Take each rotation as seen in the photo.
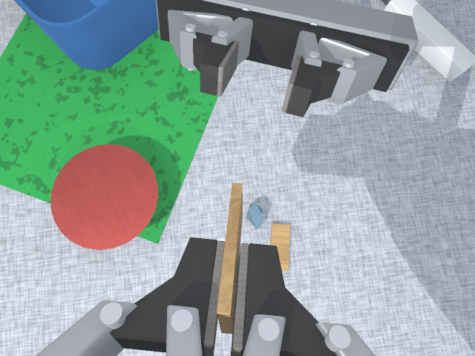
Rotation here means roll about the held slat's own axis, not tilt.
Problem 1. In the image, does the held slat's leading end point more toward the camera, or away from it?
Away
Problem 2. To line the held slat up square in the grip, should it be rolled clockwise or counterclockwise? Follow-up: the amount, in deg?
Clockwise, 5 deg
